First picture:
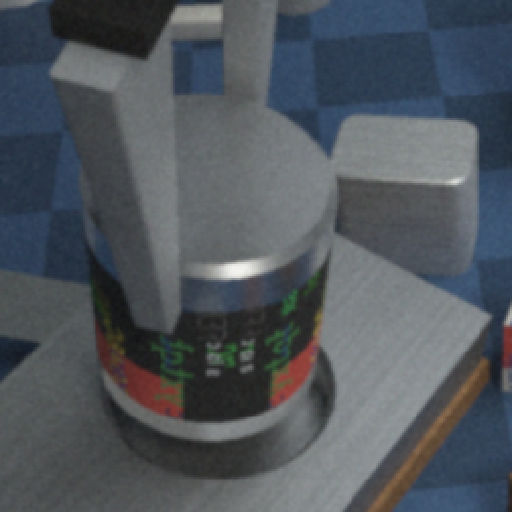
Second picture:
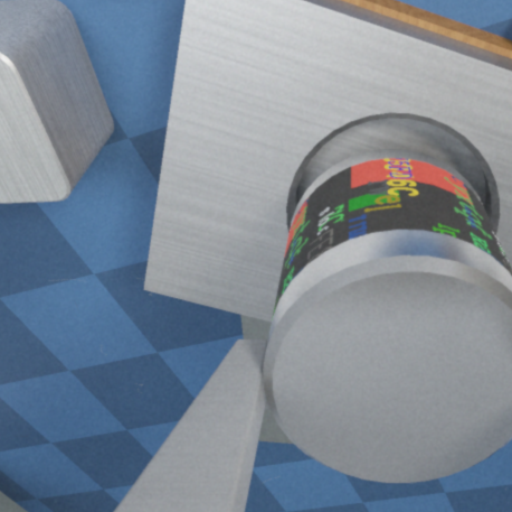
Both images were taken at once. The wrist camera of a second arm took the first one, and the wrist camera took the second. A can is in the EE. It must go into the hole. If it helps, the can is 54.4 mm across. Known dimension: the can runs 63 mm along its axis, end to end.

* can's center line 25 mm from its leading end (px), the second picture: (394, 289)
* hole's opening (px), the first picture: (220, 384)
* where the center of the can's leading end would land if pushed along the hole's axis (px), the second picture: (388, 230)
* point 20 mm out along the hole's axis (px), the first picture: (219, 334)

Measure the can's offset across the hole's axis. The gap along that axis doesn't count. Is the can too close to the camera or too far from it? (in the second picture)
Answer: Too far

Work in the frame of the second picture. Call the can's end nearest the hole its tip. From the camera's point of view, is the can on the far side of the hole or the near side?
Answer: The far side
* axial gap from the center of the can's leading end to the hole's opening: 8.6 mm
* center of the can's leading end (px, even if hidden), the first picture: (208, 356)

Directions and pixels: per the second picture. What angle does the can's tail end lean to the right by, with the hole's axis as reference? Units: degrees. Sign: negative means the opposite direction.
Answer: 1
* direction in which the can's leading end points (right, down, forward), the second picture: [-0.02, -0.52, 0.85]
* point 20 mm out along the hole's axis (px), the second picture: (395, 253)

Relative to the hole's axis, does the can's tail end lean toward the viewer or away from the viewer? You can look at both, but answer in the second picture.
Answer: toward

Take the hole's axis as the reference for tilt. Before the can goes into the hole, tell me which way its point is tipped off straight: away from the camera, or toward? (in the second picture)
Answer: Away
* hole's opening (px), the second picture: (392, 219)
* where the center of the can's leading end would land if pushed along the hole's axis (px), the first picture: (209, 377)
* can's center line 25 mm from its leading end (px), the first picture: (209, 292)
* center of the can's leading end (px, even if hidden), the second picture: (388, 244)
